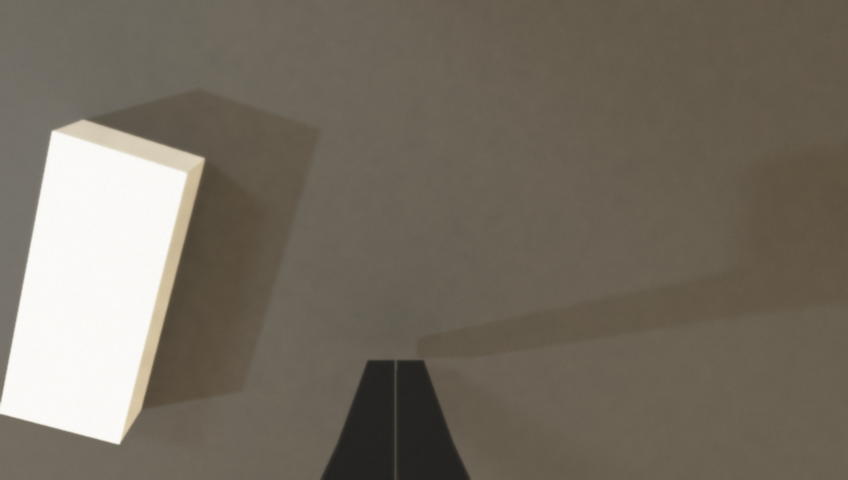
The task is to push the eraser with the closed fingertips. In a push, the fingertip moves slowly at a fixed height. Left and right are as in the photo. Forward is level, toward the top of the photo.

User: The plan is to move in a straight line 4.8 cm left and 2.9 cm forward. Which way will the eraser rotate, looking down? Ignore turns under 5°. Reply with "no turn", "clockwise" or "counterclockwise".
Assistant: counterclockwise

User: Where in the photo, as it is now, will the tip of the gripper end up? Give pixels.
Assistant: [118, 226]

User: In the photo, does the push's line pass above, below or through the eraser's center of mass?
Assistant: Above it
